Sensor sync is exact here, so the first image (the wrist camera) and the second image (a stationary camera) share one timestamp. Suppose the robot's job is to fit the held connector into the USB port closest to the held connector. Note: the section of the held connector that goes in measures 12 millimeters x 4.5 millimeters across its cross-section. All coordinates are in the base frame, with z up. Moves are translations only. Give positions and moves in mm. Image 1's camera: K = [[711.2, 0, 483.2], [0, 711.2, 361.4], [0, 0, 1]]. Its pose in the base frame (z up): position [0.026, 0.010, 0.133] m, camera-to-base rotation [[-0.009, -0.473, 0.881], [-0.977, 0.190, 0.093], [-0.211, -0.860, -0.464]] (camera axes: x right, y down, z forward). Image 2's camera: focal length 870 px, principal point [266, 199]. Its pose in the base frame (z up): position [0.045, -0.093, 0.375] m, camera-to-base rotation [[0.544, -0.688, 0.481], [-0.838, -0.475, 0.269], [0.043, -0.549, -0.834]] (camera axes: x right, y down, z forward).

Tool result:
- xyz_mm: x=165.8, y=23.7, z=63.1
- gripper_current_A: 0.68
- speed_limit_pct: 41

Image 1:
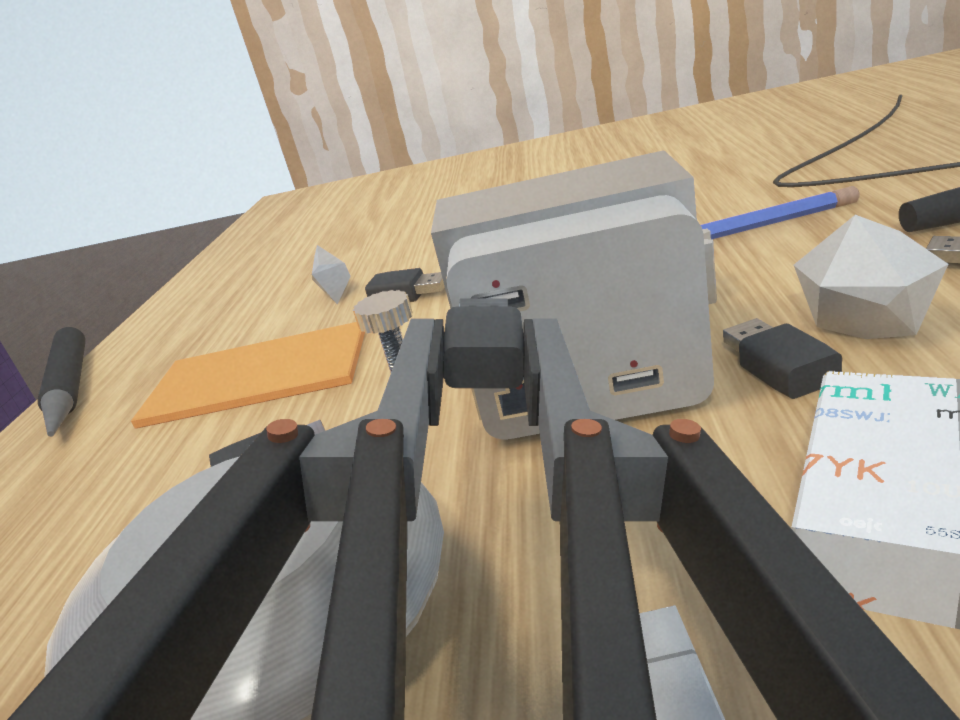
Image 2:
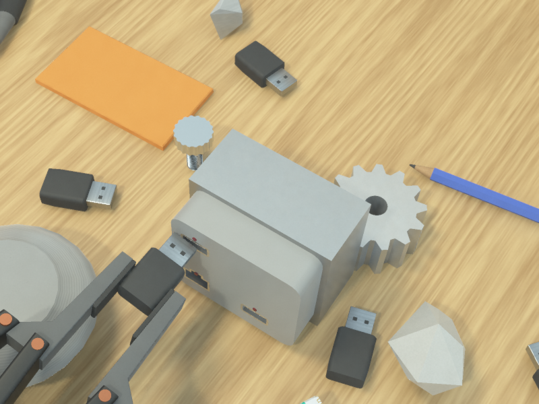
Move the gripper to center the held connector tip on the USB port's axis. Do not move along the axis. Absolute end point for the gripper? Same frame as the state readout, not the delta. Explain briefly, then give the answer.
Now at x=165.8, y=23.7, z=63.1
Move by x=0.0, y=-4.1, z=-0.3
x: 165.8 + 0.0 = 165.8
y: 23.7 - 4.1 = 19.6
z: 63.1 - 0.3 = 62.8
=> x=165.8, y=19.6, z=62.8

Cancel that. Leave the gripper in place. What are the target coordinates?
x=165.8, y=23.7, z=63.1
